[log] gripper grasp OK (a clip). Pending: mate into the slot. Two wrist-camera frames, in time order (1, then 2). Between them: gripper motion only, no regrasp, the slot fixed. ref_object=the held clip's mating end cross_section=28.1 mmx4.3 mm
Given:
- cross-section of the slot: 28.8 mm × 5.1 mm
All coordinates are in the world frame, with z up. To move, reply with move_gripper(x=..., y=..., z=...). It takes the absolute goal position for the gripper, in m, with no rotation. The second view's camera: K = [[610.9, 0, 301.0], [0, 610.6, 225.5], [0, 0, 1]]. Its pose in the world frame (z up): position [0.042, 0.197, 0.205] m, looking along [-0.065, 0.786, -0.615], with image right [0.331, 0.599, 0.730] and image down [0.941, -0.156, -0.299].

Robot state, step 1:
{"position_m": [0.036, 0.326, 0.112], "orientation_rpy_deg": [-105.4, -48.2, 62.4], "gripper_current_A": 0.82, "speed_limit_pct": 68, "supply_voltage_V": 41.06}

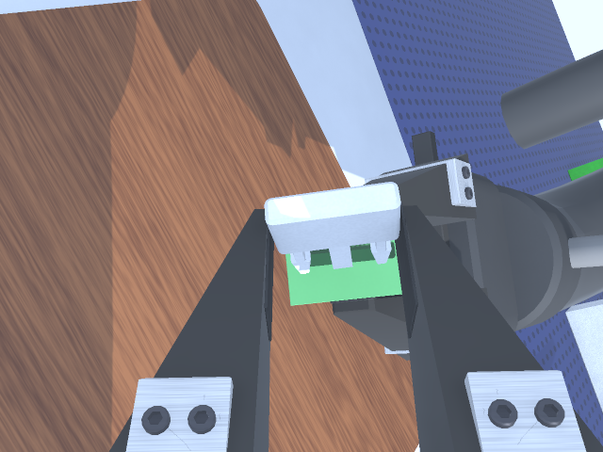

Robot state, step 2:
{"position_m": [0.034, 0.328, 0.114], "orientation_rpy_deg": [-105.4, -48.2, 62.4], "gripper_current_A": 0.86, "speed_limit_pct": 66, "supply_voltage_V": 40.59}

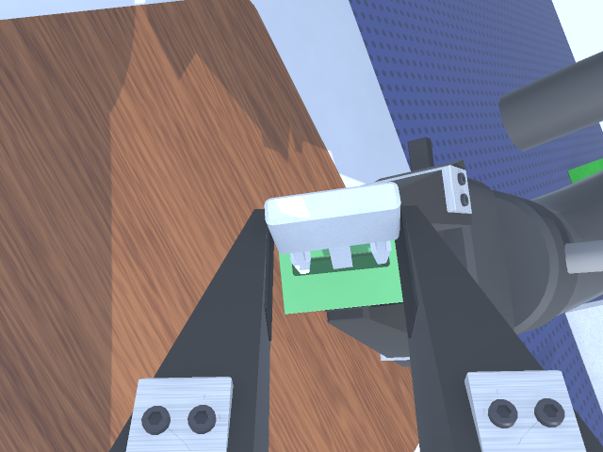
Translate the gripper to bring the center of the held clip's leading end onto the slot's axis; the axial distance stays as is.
move_gripper(x=0.034, y=0.328, z=0.114)
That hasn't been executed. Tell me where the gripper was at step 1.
[0.036, 0.326, 0.112]
